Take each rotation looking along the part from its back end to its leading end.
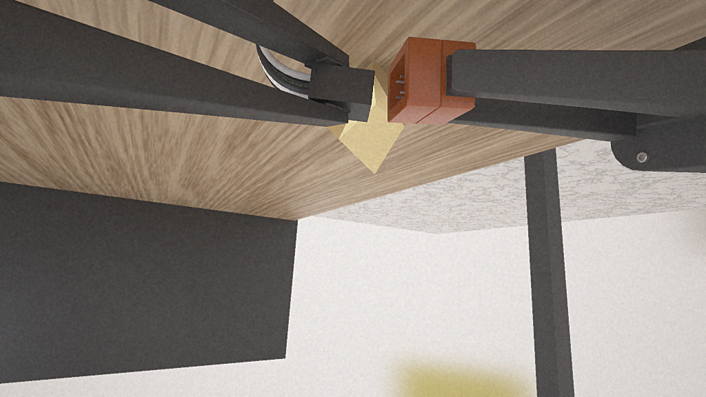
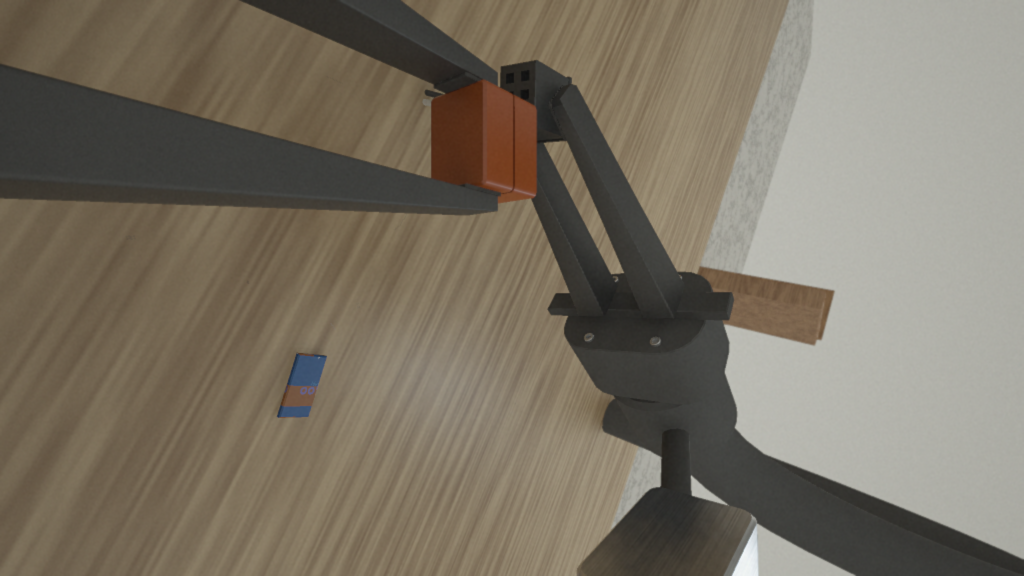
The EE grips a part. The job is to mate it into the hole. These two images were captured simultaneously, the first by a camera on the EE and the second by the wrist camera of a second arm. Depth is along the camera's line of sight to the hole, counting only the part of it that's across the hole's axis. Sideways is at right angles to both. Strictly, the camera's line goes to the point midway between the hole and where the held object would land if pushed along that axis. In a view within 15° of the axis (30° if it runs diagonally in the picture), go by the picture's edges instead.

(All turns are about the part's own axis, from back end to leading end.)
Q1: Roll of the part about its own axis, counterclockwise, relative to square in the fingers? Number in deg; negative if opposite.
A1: +6
